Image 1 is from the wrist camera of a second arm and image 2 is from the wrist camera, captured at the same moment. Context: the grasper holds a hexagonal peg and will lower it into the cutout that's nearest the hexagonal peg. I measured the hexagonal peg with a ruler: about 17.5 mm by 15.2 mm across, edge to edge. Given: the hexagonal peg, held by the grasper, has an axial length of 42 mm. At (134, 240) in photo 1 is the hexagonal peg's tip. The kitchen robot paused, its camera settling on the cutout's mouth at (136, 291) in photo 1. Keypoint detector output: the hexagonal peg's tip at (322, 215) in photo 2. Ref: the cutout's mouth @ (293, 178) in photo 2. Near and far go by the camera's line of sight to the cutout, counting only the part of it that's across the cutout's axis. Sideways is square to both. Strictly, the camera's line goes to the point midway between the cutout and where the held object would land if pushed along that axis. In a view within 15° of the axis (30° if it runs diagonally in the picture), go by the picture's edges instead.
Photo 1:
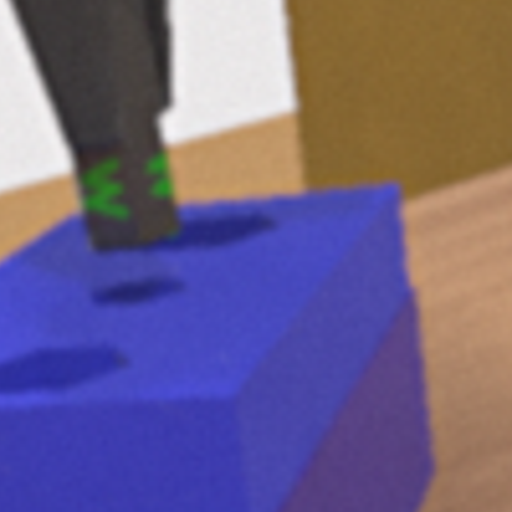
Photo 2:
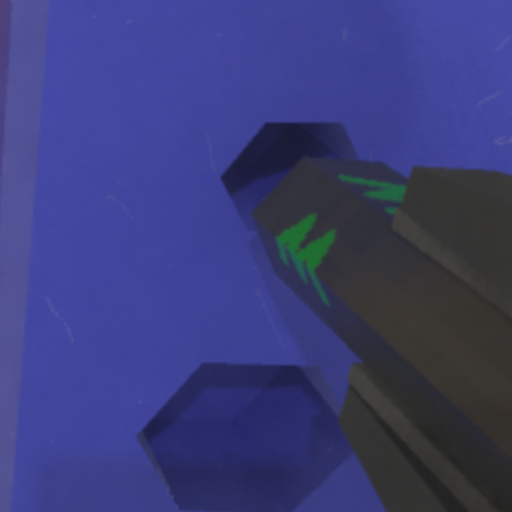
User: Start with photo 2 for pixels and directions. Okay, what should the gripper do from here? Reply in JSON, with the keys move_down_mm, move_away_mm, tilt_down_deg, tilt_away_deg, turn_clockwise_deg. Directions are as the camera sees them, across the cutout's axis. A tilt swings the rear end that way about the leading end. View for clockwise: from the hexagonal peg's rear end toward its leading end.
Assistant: {"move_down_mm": -0.9, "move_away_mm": 0.1, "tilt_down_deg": 3, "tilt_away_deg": -1, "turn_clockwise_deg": -4}
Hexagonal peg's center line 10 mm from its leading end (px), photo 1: (122, 180)
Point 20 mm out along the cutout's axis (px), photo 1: (118, 172)
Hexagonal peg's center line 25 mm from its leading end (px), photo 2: (481, 343)
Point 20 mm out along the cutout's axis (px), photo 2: (388, 263)
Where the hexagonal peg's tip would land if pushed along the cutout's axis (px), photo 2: (286, 182)
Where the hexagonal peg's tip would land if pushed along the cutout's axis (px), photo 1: (142, 290)
